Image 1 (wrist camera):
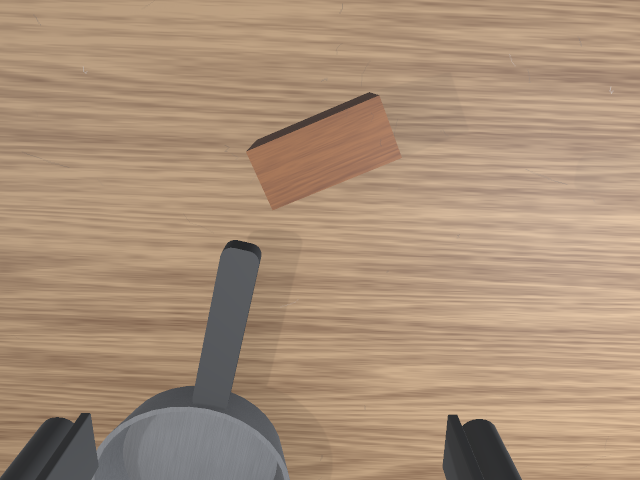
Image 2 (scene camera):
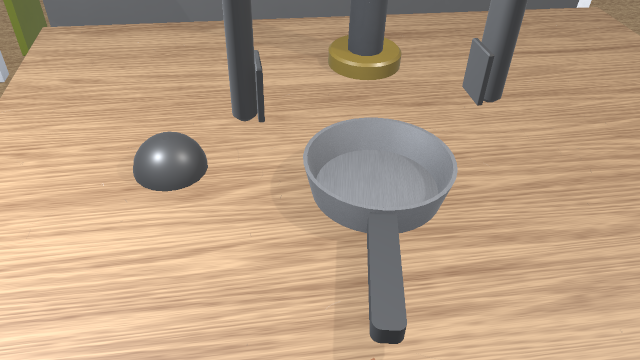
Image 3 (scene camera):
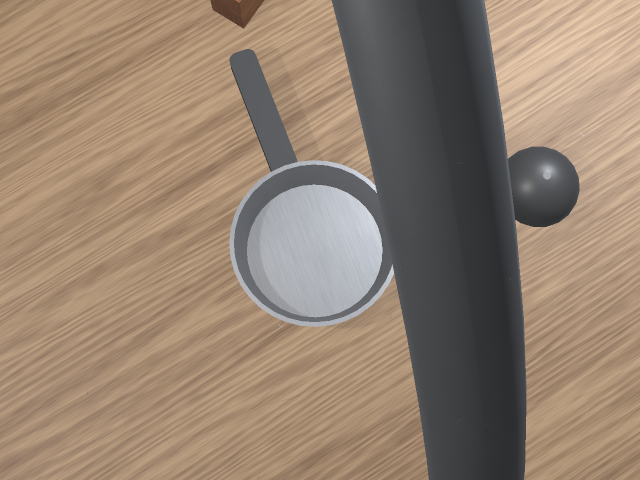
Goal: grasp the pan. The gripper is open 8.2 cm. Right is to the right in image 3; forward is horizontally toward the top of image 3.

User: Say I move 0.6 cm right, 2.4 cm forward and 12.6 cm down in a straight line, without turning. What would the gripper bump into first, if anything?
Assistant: Nothing
